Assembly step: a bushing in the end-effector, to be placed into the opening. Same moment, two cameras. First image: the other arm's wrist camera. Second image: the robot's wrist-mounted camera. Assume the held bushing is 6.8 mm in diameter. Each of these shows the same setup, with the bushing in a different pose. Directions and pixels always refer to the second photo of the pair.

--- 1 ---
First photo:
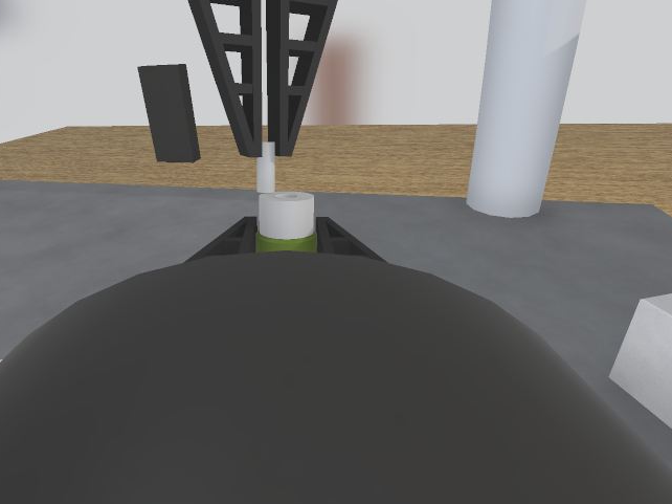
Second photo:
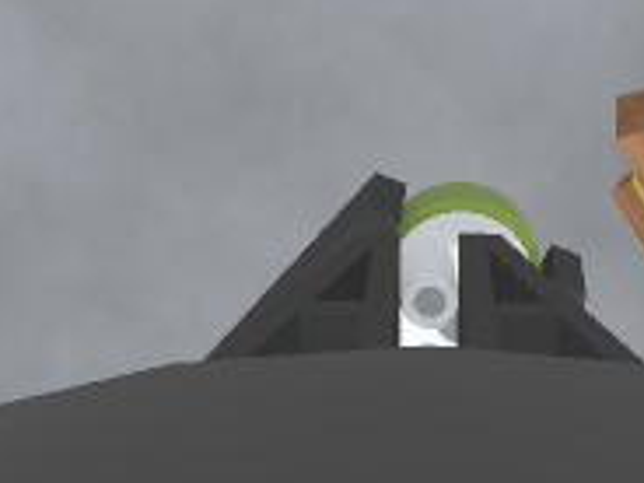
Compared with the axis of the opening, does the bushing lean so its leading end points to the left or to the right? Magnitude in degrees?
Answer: 2° left
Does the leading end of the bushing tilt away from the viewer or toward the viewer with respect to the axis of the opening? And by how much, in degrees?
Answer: 3° away
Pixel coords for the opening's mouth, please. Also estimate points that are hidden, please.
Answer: (462, 317)
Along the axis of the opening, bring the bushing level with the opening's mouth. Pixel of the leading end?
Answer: (426, 251)

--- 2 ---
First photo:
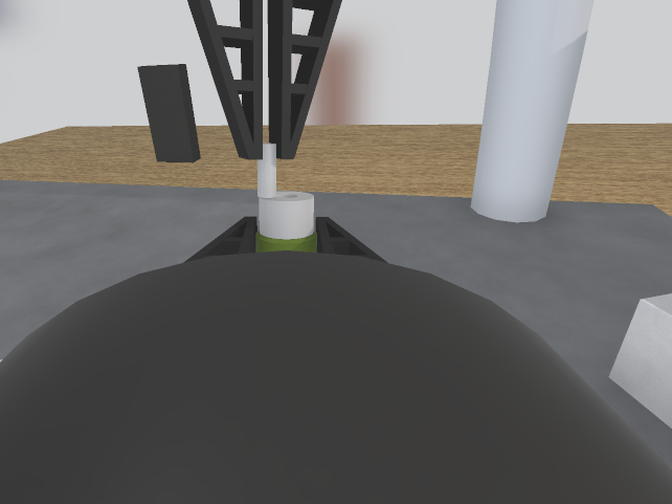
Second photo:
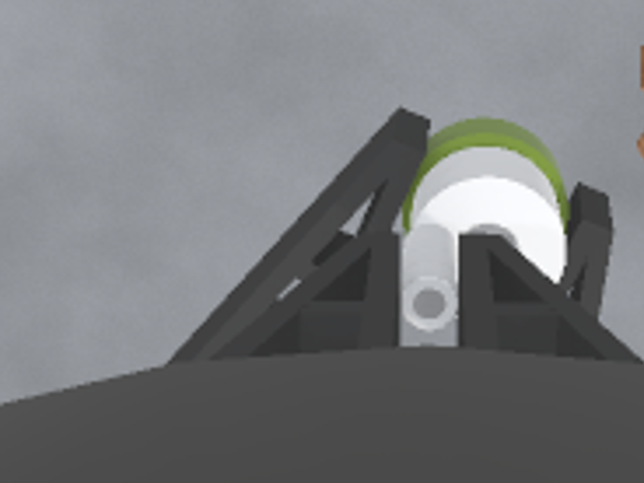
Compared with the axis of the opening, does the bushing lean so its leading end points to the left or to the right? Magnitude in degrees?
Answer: 1° left
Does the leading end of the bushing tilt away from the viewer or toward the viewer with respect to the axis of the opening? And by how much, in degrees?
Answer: 1° away
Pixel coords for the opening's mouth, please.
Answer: (487, 252)
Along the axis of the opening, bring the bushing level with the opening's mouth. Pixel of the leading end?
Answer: (429, 247)
